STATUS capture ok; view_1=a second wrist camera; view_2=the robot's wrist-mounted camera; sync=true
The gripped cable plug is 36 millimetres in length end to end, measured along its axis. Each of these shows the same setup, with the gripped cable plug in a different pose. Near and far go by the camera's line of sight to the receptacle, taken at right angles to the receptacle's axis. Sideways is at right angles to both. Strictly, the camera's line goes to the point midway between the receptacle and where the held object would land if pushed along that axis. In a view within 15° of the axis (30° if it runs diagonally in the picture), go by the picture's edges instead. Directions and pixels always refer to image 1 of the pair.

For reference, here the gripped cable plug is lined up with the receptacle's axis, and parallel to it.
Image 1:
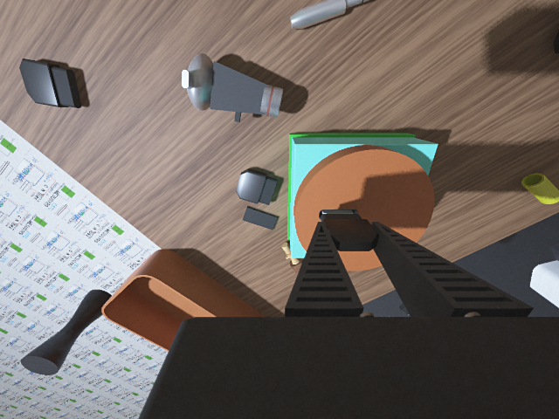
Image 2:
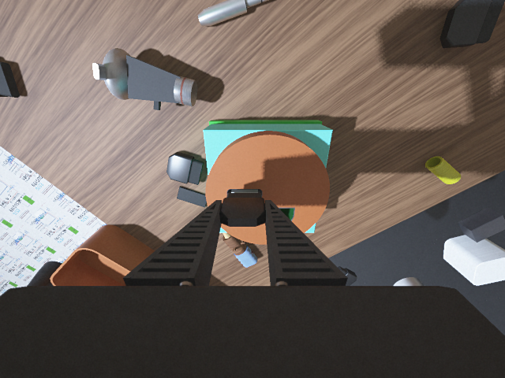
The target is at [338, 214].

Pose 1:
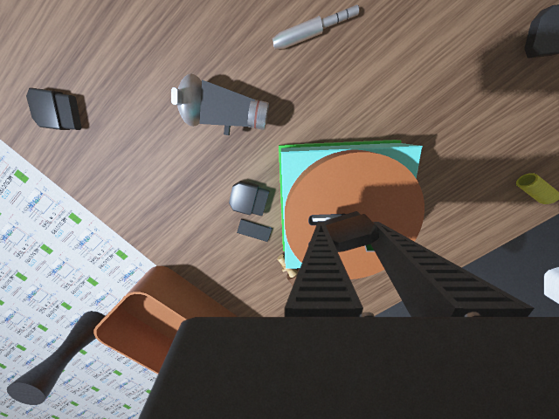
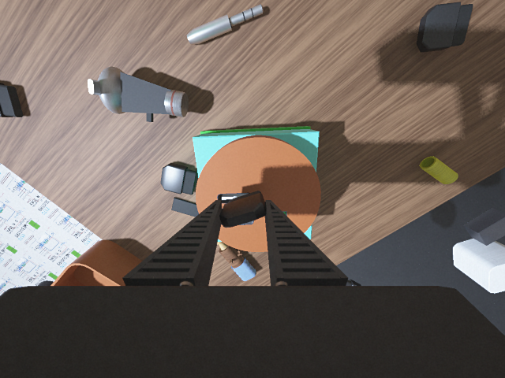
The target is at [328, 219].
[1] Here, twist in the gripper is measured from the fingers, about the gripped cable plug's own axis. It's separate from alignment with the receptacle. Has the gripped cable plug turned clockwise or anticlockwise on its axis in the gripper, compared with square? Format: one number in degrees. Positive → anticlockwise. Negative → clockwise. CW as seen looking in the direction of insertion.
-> 19.5
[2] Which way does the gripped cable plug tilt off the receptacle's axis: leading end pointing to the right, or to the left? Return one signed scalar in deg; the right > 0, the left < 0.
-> 0.4
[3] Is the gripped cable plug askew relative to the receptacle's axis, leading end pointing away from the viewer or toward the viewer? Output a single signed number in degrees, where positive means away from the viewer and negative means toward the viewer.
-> 2.8
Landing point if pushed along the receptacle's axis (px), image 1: [340, 219]
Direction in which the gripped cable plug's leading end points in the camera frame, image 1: [0.04, -0.32, 0.95]

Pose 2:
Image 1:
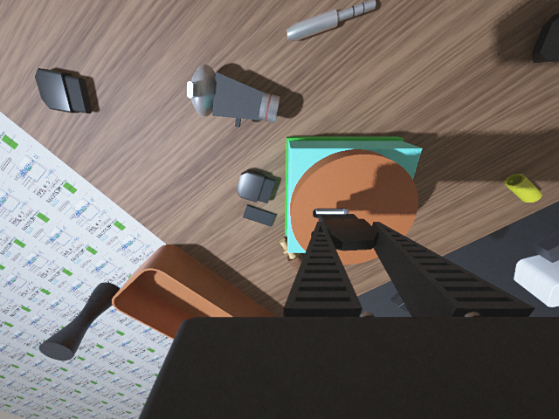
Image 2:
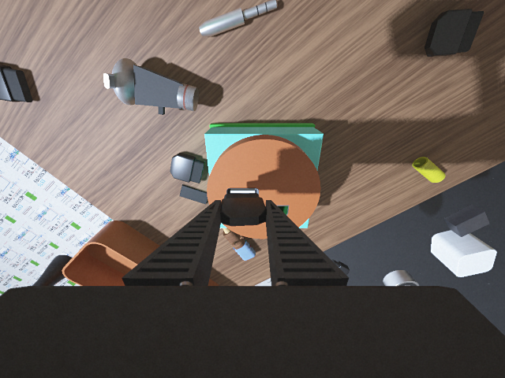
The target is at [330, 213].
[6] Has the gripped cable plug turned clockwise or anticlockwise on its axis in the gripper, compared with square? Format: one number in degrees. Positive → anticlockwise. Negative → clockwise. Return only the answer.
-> -0.9
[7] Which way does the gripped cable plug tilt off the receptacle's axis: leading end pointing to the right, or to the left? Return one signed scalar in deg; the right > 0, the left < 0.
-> -7.0
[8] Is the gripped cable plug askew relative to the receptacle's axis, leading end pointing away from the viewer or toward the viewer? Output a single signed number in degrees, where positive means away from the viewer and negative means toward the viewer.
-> 0.9
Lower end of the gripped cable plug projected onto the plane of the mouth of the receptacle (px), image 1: [331, 207]
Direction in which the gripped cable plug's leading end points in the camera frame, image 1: [-0.10, -0.40, 0.91]

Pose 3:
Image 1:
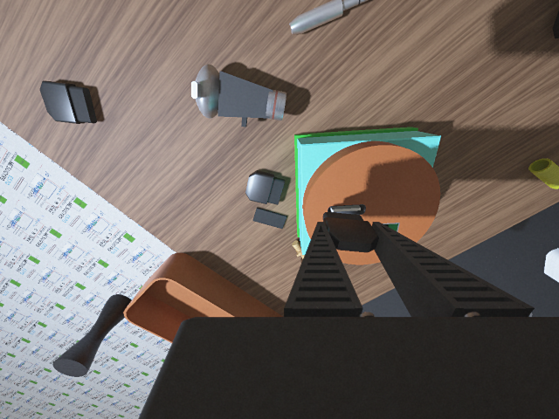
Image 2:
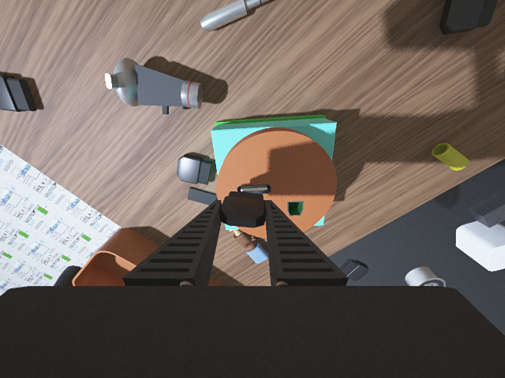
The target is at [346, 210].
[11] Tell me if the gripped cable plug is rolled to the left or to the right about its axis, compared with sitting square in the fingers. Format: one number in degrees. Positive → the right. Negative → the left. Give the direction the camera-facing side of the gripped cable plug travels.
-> 4.1
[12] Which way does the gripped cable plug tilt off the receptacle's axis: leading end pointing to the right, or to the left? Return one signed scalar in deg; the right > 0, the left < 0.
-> 2.9
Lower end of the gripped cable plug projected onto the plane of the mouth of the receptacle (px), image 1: [338, 210]
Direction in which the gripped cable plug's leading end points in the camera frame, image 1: [0.06, -0.45, 0.89]

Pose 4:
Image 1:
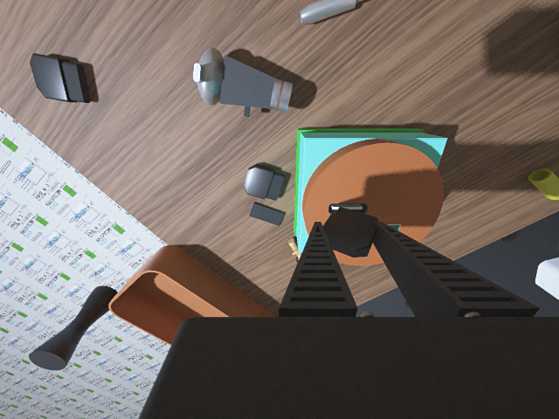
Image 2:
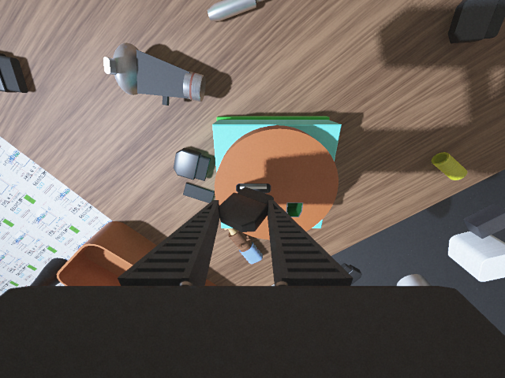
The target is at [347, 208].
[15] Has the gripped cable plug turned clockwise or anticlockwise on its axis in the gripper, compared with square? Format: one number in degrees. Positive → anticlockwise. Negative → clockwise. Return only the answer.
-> 3.8
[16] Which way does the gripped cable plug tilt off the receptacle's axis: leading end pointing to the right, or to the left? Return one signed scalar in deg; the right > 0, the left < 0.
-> 32.8
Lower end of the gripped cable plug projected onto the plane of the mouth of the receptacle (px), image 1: [352, 209]
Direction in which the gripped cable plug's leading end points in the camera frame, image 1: [0.53, -0.54, 0.65]

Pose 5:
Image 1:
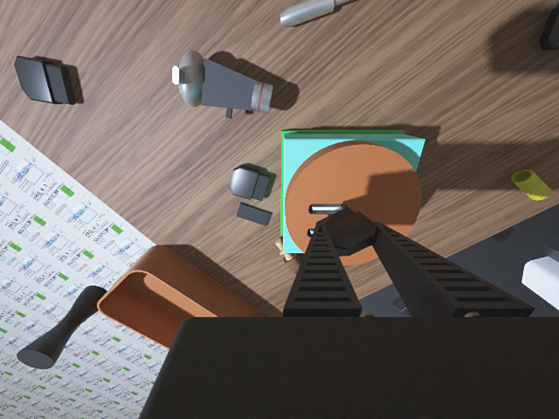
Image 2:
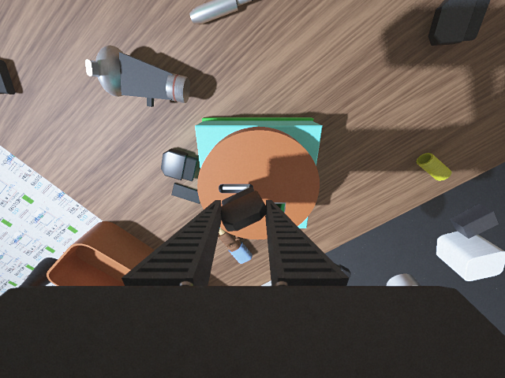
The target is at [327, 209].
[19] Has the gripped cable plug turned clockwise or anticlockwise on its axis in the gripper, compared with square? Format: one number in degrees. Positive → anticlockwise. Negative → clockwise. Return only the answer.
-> 21.5
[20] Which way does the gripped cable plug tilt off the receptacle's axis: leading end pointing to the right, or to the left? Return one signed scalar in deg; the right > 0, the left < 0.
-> -12.1
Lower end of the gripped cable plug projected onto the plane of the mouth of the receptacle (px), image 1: [330, 212]
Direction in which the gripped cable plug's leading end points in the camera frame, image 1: [-0.23, -0.42, 0.88]
